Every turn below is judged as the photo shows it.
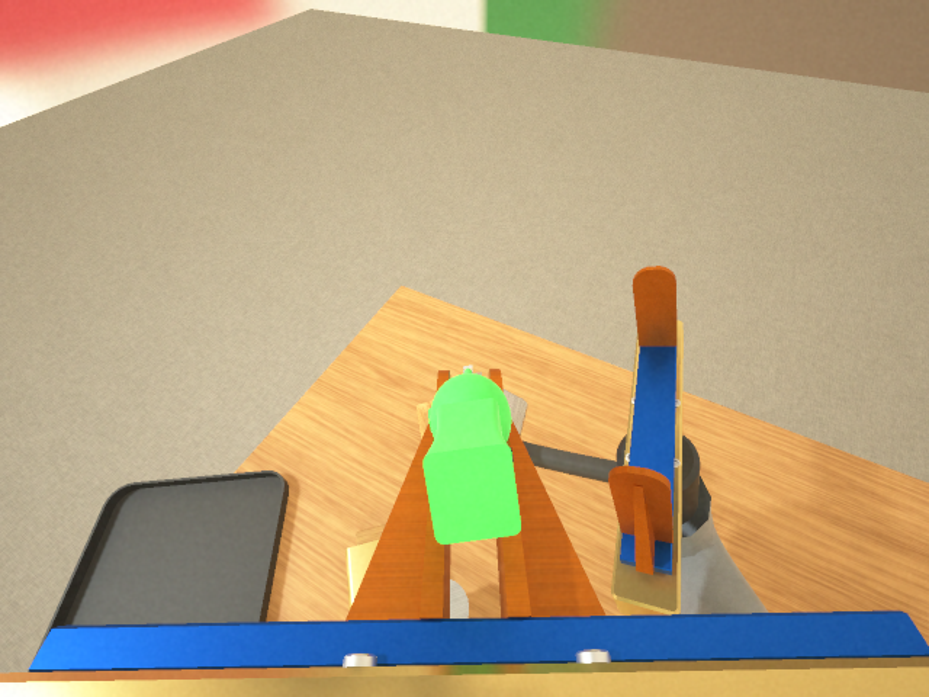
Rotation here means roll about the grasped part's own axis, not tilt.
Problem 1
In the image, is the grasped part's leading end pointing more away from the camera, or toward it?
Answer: away
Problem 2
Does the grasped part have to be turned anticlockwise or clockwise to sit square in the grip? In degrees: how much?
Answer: 7 degrees clockwise
